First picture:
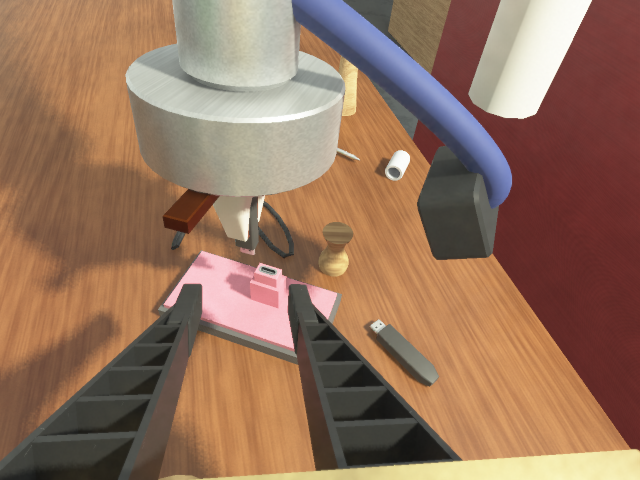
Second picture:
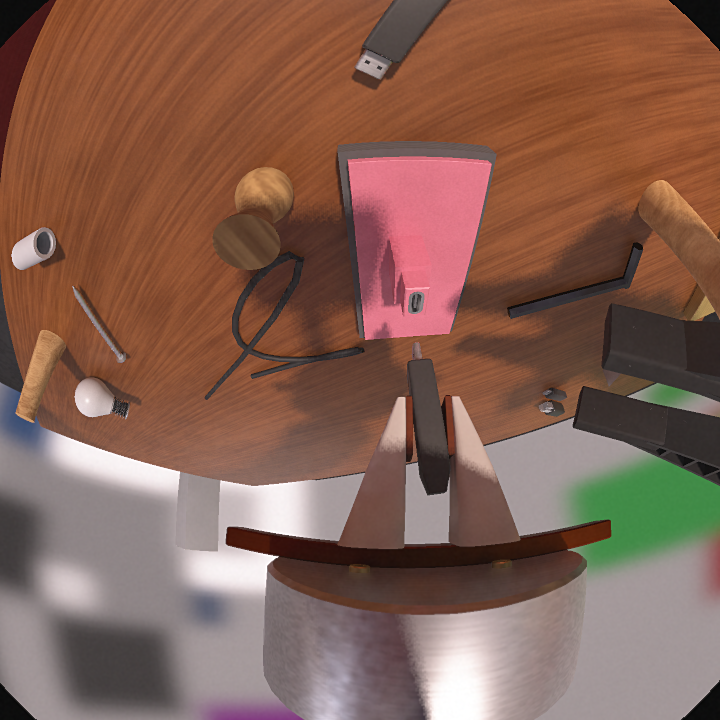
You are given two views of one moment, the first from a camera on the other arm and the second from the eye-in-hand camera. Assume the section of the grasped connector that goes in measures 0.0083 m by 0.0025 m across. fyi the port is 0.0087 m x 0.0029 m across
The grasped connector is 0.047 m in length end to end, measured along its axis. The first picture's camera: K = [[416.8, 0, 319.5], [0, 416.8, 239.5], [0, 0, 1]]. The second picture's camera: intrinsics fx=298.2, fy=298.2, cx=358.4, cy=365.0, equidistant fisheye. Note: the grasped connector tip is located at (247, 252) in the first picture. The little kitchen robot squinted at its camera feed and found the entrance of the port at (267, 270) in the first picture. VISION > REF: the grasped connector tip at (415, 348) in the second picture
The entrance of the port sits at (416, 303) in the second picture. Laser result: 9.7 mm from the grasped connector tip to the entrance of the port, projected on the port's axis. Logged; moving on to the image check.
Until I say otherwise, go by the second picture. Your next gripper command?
Turn the grasped connector 3° clockwise, as seen from its tail end. Shift the grasped connector 3.1 mm right and 11.5 mm to the near side. Then guide it straight in.
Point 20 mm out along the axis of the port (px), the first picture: (267, 246)
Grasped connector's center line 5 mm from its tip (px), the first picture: (247, 246)
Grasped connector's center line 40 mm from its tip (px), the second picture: (434, 469)
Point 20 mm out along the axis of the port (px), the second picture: (427, 356)
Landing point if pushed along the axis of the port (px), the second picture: (411, 325)
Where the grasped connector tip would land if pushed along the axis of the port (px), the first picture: (248, 263)
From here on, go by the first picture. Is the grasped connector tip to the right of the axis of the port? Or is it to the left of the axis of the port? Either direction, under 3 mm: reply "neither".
Left
